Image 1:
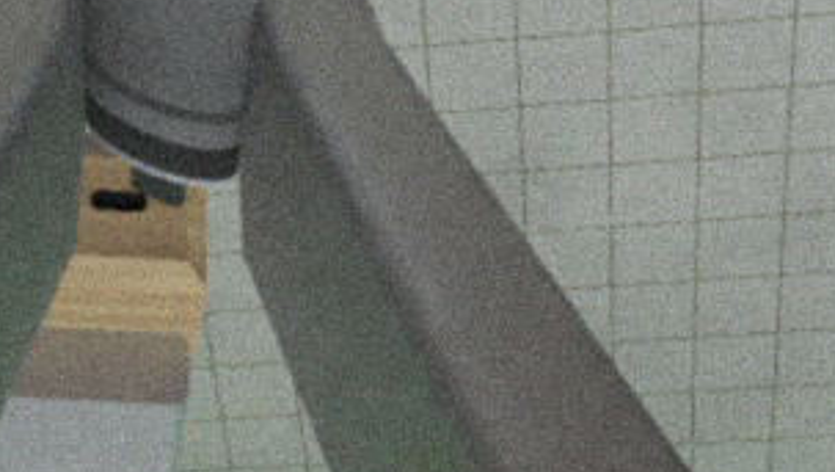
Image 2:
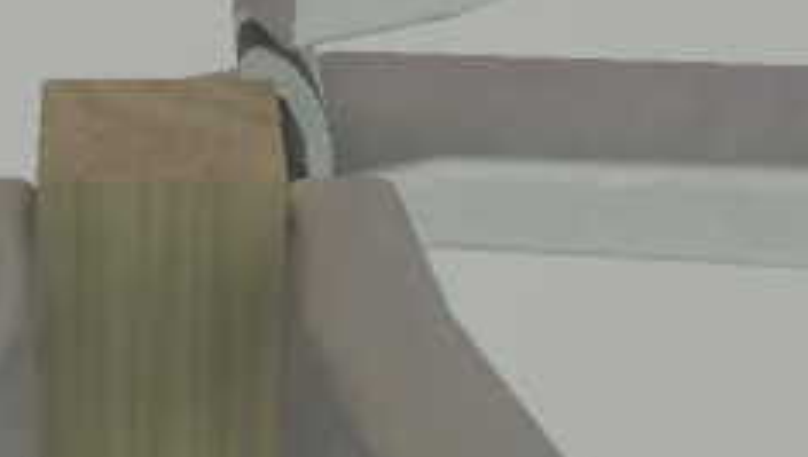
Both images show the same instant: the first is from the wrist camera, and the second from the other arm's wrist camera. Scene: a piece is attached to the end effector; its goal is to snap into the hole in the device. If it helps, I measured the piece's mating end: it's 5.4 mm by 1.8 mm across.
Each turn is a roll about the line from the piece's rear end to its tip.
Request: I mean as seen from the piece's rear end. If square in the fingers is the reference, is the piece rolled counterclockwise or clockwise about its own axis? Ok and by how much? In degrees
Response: Clockwise, 25 degrees
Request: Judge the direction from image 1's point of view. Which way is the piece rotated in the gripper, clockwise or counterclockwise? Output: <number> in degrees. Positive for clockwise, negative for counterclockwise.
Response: 25
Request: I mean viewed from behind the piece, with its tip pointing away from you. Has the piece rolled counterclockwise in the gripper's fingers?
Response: No
